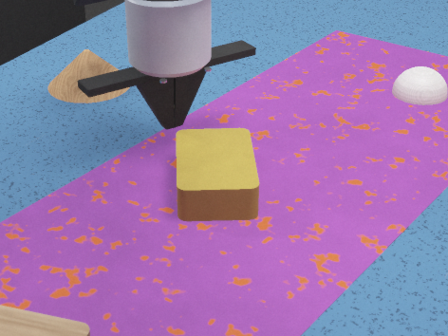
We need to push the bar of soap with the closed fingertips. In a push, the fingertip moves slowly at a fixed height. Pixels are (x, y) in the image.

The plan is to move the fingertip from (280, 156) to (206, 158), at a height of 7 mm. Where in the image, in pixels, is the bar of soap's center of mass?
(215, 172)

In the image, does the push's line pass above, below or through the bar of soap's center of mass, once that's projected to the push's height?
Above it

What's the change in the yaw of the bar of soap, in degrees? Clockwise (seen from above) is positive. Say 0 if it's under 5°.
-44
